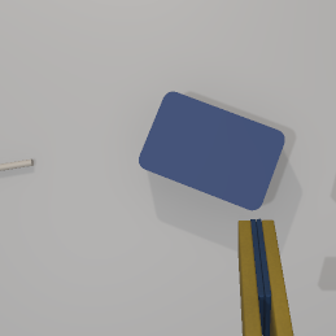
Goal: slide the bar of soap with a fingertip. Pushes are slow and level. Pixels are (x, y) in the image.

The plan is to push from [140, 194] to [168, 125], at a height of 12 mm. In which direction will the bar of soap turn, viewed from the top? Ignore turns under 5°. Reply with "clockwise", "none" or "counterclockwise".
clockwise
